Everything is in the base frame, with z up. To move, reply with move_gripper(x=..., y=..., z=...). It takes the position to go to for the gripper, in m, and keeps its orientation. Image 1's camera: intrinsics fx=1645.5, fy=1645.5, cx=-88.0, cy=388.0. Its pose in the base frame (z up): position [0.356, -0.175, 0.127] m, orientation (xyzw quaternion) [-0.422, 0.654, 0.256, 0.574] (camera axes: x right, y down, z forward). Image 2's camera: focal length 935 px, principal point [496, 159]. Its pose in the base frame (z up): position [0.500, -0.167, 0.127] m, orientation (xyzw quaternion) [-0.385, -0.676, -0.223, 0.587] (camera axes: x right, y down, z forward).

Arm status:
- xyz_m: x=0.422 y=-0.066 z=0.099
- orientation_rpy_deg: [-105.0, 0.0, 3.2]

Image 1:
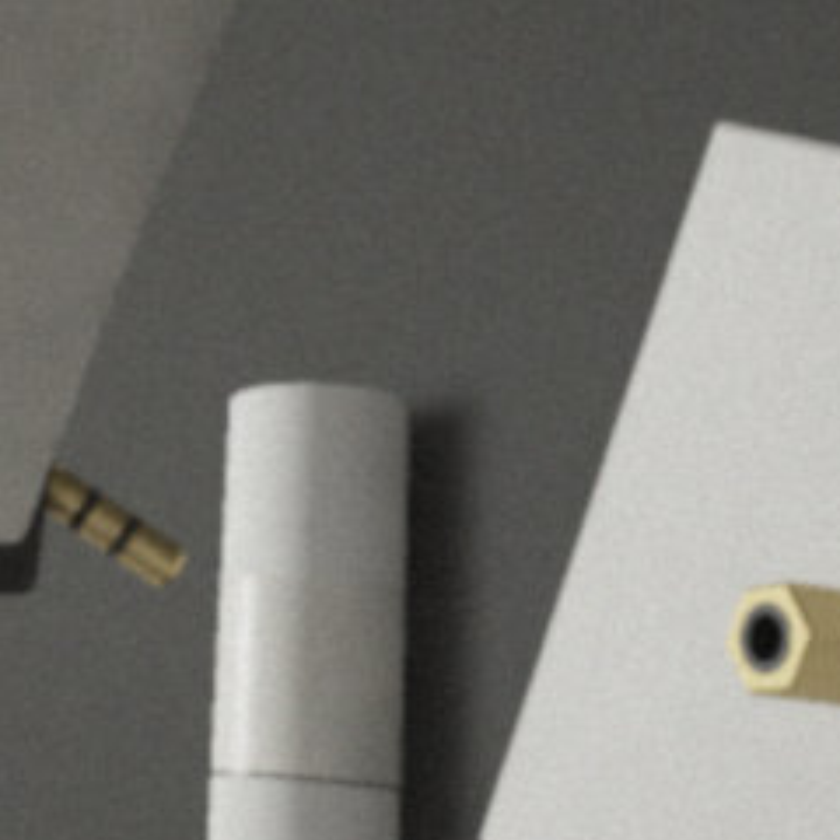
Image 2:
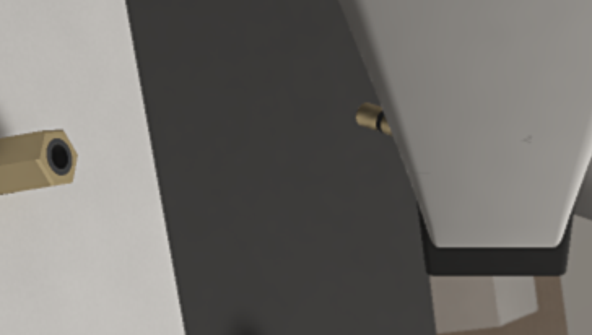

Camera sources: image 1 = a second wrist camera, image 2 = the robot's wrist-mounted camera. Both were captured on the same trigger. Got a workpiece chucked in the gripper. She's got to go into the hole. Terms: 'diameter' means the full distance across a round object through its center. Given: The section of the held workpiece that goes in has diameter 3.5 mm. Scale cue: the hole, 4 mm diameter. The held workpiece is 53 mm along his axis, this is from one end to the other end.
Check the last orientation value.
[-105.0, 0.0, 3.2]
